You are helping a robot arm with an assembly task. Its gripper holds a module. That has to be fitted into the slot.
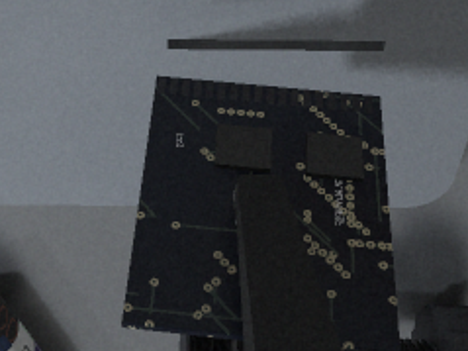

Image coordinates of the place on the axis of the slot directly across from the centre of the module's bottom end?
(282,81)
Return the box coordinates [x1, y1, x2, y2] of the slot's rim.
[167, 39, 385, 51]
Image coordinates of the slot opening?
(276,45)
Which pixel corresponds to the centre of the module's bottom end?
(267,88)
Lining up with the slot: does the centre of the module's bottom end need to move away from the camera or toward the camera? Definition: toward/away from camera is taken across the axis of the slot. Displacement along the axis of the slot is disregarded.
Toward
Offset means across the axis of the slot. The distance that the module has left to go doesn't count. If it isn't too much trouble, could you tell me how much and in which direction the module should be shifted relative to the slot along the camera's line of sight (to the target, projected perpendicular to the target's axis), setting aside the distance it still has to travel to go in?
1.0 mm toward the camera
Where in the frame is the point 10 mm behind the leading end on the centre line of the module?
(265,135)
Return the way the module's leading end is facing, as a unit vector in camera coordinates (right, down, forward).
[0.11, -0.73, 0.67]
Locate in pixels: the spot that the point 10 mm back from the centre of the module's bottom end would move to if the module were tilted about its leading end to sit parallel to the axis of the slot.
(273,131)
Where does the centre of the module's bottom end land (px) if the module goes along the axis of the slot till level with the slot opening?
(261,51)
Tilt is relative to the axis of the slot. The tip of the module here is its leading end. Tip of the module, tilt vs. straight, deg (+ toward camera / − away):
5°
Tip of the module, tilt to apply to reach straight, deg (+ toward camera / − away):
-5°
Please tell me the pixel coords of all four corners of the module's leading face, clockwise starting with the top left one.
(156,74), (380,95), (378,101), (156,81)
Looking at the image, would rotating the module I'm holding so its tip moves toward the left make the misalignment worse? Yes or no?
No
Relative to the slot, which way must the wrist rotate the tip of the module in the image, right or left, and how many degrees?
Left, 7 degrees
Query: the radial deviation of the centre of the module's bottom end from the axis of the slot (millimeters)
2.8
